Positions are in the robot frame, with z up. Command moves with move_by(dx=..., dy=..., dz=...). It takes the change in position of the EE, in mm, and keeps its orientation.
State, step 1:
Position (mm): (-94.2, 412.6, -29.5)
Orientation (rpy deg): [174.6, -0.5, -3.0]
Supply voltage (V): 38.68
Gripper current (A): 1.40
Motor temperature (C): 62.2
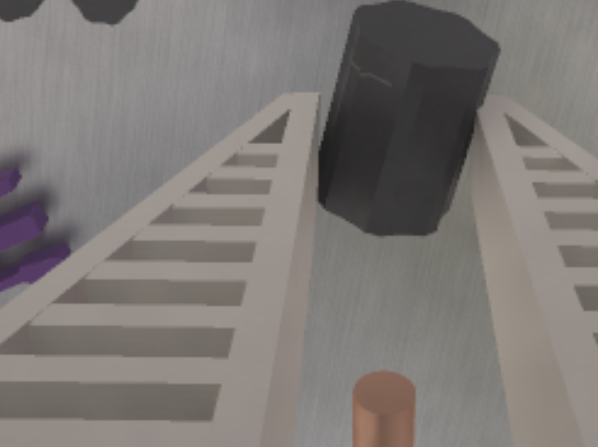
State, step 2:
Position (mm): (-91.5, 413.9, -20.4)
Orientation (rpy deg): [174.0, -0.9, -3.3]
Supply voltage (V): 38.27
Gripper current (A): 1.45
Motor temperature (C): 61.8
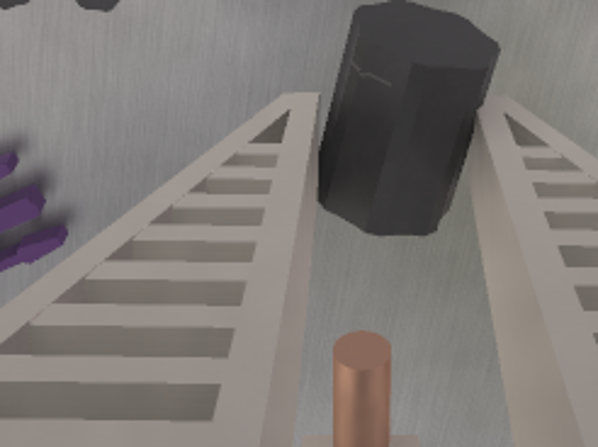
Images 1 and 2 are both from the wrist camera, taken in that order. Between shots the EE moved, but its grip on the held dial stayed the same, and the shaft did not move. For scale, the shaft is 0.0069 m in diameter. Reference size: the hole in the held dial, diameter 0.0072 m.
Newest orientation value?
[174.0, -0.9, -3.3]
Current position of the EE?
(-91.5, 413.9, -20.4)
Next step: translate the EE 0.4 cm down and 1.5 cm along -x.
move_by(dx=-15.0, dy=0.0, dz=-4.0)
